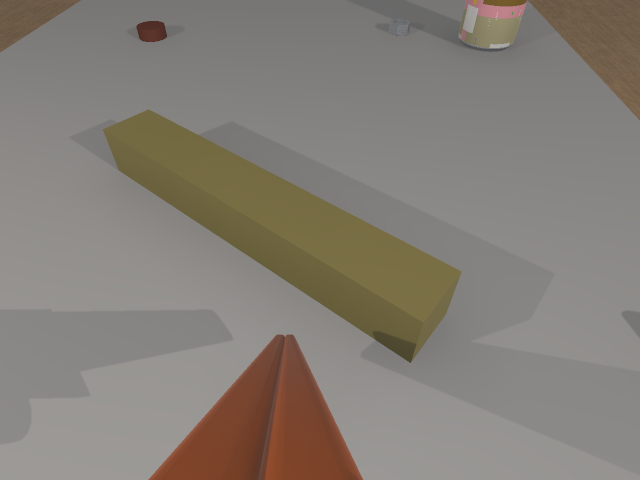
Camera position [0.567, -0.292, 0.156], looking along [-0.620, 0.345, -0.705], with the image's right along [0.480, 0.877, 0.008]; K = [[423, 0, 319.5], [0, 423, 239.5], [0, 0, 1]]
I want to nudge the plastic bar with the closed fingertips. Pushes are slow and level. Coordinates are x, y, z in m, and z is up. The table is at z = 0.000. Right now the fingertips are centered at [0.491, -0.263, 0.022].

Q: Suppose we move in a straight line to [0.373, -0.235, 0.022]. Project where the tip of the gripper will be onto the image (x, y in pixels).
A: [240, 159]

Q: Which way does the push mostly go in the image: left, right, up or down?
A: up

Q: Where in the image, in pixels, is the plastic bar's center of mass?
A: [252, 210]

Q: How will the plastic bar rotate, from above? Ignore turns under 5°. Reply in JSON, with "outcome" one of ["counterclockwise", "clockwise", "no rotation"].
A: {"outcome": "no rotation"}

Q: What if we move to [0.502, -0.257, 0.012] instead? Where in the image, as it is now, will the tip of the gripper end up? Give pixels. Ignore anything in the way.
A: [315, 377]

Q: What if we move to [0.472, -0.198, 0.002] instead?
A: [395, 279]
